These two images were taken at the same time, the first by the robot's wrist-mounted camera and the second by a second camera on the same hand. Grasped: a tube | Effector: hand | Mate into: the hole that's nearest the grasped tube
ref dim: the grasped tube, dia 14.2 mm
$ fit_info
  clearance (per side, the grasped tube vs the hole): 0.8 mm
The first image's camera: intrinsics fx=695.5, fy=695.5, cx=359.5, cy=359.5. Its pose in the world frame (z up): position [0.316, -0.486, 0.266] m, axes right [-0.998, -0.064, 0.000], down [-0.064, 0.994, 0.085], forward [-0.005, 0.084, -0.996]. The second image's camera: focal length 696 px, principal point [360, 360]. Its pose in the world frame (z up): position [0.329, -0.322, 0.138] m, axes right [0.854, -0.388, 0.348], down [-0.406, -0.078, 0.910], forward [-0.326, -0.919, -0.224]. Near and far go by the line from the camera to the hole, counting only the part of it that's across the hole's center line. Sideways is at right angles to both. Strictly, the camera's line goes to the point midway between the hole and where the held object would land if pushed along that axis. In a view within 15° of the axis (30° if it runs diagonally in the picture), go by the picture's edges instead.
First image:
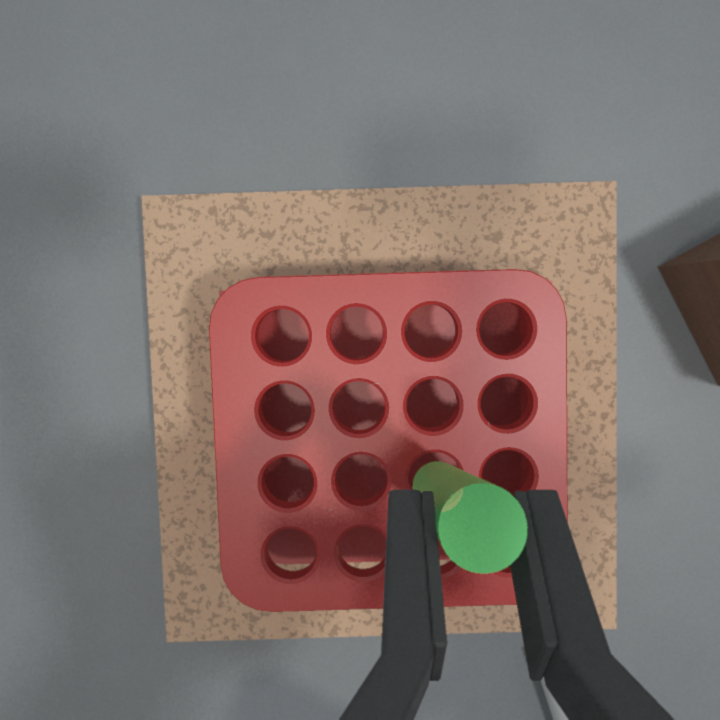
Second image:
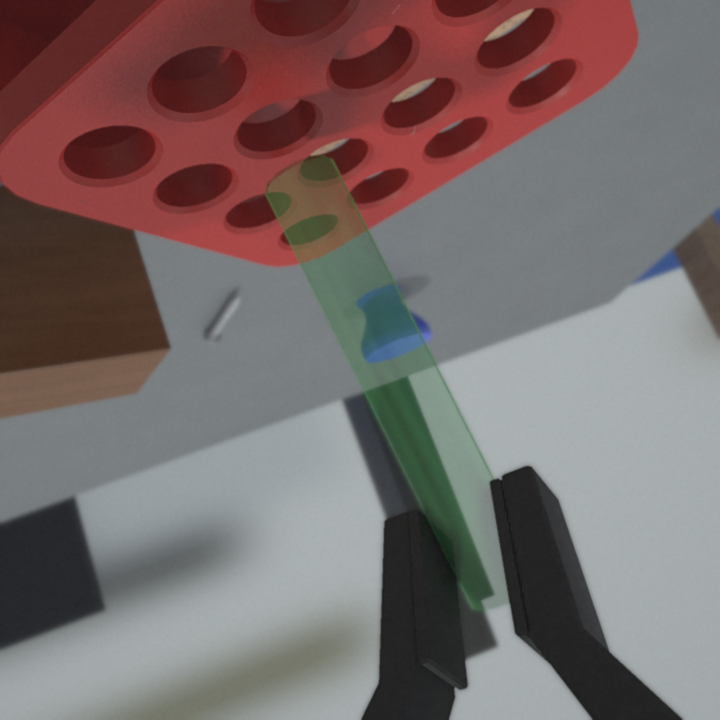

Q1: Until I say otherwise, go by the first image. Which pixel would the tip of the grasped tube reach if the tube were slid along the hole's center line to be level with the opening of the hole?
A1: [434, 477]
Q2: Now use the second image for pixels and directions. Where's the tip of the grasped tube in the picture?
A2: [297, 174]
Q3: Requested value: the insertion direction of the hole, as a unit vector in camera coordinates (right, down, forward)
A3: [-0.35, -0.91, 0.22]
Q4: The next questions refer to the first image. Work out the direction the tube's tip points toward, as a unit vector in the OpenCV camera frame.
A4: [0.03, 0.10, 0.99]
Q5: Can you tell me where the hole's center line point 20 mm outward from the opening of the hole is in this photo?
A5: [442, 498]
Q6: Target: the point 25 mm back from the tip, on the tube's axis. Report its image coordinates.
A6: [446, 494]
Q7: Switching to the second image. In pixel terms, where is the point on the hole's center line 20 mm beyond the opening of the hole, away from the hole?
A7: [313, 221]
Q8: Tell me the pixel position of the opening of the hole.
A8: [278, 131]
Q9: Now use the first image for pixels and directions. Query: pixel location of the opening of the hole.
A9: [434, 479]
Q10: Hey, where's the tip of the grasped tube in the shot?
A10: [437, 486]
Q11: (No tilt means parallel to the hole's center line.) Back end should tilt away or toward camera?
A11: away
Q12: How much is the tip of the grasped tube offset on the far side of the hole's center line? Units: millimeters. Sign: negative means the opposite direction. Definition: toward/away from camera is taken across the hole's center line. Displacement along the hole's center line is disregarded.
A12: -0.4
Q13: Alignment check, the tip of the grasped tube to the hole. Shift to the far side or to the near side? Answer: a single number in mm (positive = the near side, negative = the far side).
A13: -0.4
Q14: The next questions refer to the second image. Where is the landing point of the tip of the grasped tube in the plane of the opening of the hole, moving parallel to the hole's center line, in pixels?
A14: [280, 130]
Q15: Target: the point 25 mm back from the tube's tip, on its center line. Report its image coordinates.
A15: [356, 292]
